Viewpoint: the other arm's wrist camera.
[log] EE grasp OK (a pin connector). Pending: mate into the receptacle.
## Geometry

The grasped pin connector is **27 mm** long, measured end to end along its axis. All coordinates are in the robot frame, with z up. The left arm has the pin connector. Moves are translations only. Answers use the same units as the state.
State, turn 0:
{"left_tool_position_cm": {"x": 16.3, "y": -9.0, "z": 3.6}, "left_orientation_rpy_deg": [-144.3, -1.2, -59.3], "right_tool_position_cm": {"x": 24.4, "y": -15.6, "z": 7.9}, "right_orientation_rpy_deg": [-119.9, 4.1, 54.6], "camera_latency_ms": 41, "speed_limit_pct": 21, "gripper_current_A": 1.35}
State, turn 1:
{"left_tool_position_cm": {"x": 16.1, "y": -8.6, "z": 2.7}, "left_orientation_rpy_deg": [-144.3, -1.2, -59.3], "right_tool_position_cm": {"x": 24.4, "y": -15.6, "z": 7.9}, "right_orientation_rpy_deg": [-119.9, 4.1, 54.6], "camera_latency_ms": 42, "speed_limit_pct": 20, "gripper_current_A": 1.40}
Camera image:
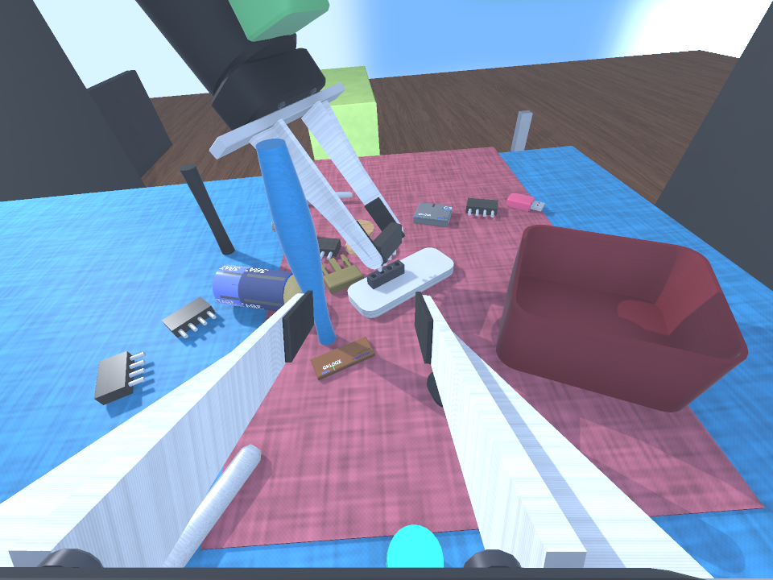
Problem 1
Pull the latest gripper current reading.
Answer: 1.40 A
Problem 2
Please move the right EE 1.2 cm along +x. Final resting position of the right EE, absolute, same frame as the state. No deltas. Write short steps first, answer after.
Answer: Now at {"x": 24.4, "y": -15.6, "z": 7.9}
Move by {"x": 1.2, "y": 0.0, "z": 0.0}
x: 24.4 + 1.2 = 25.6
y: -15.6 + 0.0 = -15.6
z: 7.9 + 0.0 = 7.9
=> {"x": 25.6, "y": -15.6, "z": 7.9}
